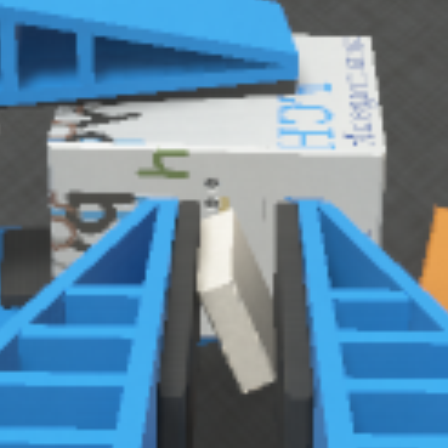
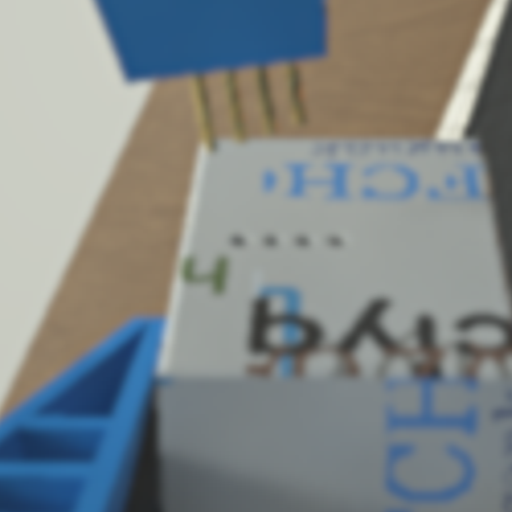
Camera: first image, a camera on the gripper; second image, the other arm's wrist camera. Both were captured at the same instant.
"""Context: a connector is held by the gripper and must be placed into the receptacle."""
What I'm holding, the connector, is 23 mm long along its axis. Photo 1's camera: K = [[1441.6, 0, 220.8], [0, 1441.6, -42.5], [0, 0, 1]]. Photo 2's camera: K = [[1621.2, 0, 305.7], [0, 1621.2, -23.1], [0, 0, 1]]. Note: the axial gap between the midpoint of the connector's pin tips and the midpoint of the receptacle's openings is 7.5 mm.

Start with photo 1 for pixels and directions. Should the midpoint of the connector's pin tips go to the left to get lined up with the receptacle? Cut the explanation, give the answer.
yes

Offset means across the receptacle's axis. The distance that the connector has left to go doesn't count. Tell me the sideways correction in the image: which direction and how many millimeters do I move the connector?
Left, 3.0 mm

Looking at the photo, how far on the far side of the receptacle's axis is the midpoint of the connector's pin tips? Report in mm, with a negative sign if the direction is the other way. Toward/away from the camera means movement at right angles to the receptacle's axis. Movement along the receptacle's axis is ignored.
-2.8

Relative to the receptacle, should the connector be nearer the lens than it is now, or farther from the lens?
Farther

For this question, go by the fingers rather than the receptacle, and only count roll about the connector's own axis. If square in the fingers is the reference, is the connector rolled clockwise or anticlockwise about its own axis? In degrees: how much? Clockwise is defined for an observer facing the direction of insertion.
anticlockwise, 23 degrees

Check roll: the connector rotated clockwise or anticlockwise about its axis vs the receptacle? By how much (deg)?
anticlockwise, 23 degrees

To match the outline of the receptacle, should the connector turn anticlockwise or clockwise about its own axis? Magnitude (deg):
clockwise, 23 degrees

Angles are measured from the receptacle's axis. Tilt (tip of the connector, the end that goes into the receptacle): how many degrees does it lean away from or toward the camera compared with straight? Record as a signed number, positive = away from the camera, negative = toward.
8°
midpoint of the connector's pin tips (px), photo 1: (238, 231)
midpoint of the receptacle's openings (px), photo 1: (211, 214)
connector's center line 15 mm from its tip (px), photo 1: (237, 296)
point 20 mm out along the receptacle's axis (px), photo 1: (202, 323)
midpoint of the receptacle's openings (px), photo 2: (289, 240)
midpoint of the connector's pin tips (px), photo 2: (256, 136)
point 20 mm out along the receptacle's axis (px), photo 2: (286, 2)
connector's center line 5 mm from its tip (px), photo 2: (245, 78)
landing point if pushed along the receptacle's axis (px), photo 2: (257, 221)
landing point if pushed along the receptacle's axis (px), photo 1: (240, 194)
